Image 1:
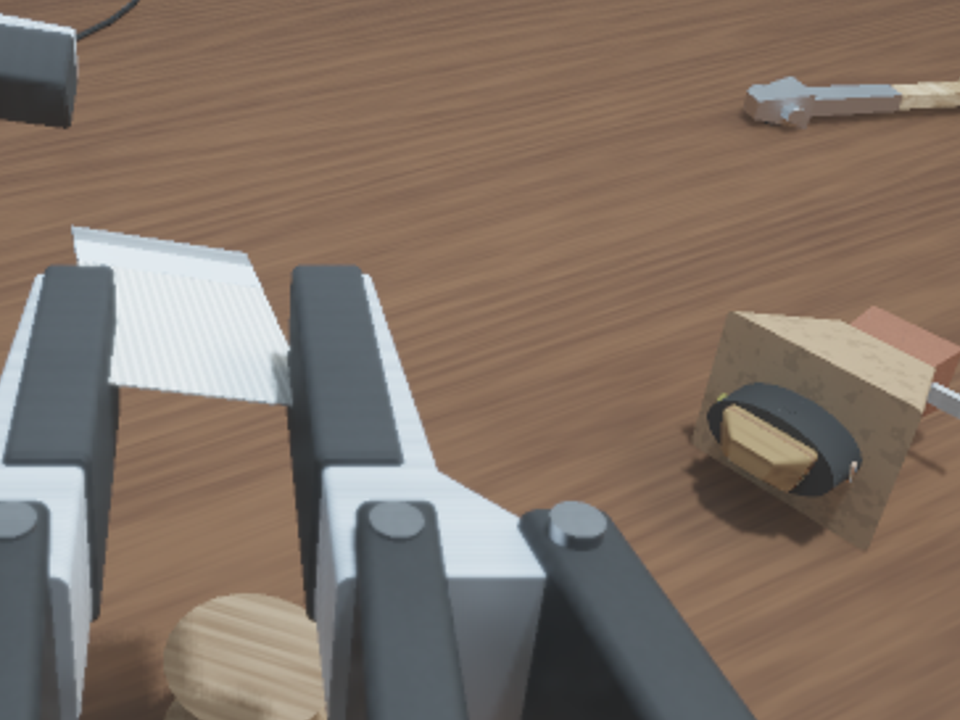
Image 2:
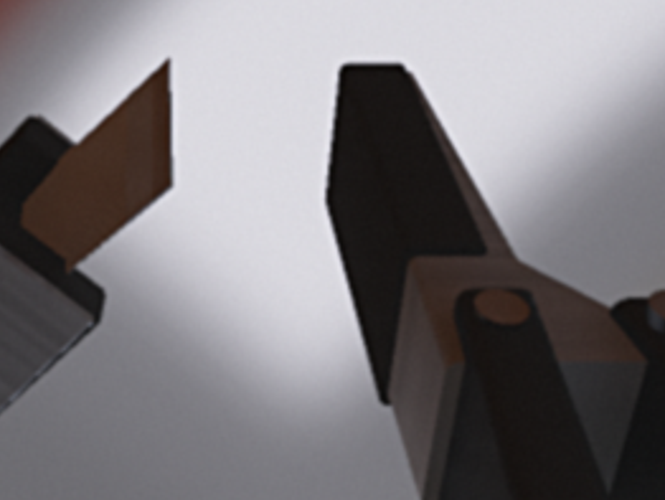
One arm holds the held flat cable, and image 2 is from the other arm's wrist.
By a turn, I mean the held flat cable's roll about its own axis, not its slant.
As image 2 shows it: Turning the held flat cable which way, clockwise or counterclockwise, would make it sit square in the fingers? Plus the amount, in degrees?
15° clockwise
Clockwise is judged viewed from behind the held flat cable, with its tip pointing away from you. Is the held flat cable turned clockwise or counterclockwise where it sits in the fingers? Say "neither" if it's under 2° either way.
Clockwise
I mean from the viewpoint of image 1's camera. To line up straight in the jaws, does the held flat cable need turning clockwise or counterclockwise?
Counterclockwise
